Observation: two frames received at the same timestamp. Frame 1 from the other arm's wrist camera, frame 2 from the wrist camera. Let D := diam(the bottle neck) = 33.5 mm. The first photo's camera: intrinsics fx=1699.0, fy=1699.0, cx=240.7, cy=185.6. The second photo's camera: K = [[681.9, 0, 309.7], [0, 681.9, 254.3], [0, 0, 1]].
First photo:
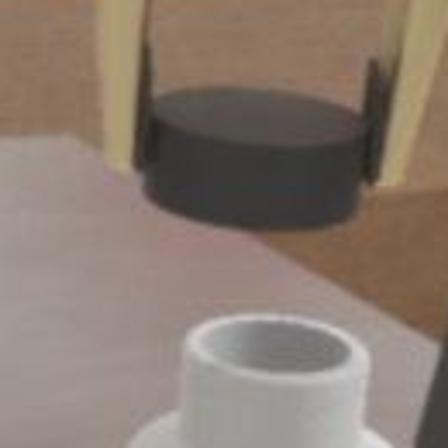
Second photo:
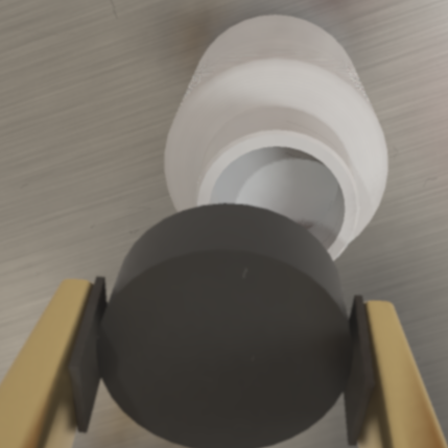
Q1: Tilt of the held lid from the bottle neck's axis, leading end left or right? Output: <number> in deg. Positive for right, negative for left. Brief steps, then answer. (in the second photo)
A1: Leading end at x=230, y=304
10 mm back along its center line: x=228, y=340
If it were straight, that would be at x=227, y=338
The difference has a component of 0.9 px right
At about 6.52 px/mm, that's 0.9 / 6.52 = 0.1 mm
Its back end leans asin(0.1 / 10) = 1° that way, so its leading end points left
Final answer: -1

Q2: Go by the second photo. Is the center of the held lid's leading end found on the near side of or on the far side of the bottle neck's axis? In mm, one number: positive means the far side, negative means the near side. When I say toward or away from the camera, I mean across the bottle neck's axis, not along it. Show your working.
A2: The second photo: leading end at x=230, y=304, bottle neck at x=277, y=211
The first photo: leading end at x=250, y=197, bottle neck at x=276, y=345
Let g be the gap along the axis, d the offset away from the second photo's camera, and s the offset to the right in the second photo
s ≈ -7.6 mm
In the second photo it looks 15.5 mm out along the axis: 0.41 g + 0.91 d + 0.06 s = 15.5
In the first photo it looks 25.0 mm out along the axis: 0.94 g - 0.34 d + 0.06 s = 25.0
Solving: g = 28.7 mm, d = 4.6 mm
Final answer: +4.6

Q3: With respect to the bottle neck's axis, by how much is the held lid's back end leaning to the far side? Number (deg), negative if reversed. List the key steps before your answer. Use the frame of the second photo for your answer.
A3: Leading end at x=230, y=304
10 mm back along its center line: x=228, y=340
If it were straight, that would be at x=227, y=338
The difference has a component of 1.8 px to the far side
At about 5.35 px/mm, that's 1.8 / 5.35 = 0.3 mm
Its back end leans asin(0.3 / 10) = 2° that way, so its leading end points to the near side
Final answer: +2
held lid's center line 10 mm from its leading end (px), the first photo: x=255, y=141
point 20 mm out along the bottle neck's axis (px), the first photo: x=285, y=239
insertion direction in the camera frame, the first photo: [-0.07, 0.96, 0.26]
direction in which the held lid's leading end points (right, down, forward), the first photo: [-0.09, 0.95, 0.29]
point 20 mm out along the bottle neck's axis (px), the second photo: x=277, y=257
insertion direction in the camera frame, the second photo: [-0.05, -0.47, 0.88]
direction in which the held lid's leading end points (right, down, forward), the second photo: [-0.06, -0.50, 0.87]
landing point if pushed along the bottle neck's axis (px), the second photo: x=238, y=229
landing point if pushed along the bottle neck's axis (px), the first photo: x=238, y=354

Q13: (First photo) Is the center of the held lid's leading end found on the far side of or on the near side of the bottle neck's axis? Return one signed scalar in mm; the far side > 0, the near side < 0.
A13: -5.7

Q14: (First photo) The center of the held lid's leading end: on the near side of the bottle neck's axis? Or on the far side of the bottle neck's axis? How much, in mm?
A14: 5.7 mm to the near side
